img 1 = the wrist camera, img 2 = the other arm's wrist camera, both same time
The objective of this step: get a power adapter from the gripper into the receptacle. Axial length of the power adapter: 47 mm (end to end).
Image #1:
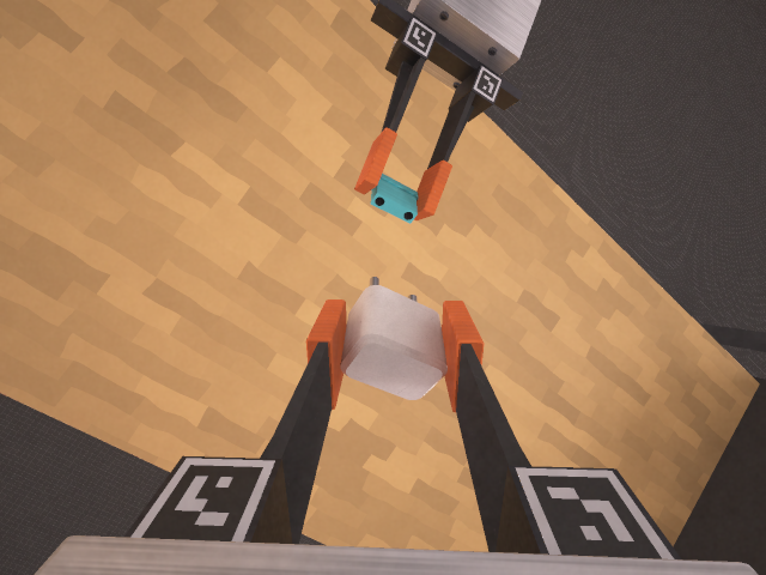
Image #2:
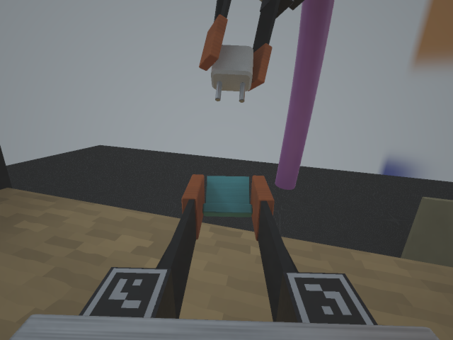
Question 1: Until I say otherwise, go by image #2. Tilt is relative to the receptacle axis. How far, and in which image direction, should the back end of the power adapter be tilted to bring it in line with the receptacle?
3.3° to the left
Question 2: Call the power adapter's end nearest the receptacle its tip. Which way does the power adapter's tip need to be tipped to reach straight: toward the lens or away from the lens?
Toward the lens, by 5.6°.
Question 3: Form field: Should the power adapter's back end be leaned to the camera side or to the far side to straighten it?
The back end should be leaned 5.6° to the far side.
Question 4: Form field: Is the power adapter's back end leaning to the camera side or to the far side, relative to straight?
The back end leans 5.6° to the camera side.
